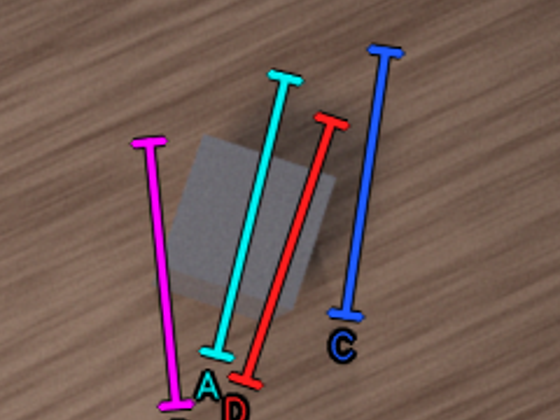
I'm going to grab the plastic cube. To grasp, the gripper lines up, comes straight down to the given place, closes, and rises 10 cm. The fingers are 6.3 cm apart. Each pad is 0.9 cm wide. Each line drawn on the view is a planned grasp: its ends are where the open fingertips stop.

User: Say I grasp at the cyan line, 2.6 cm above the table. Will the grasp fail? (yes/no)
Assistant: no
